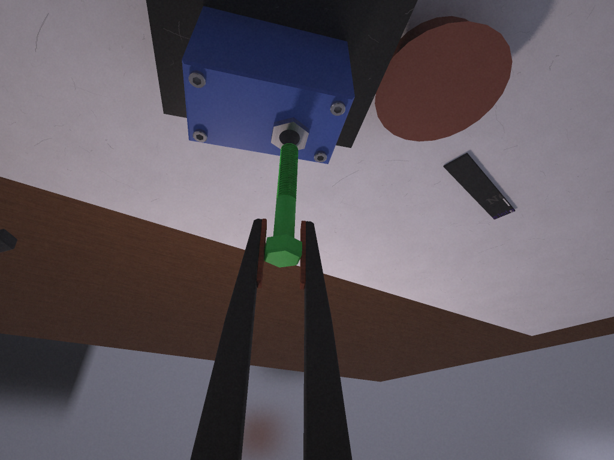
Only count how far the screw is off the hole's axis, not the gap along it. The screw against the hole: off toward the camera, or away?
away

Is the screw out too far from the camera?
Yes

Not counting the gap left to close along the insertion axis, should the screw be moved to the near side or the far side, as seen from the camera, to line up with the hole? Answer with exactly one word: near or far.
near
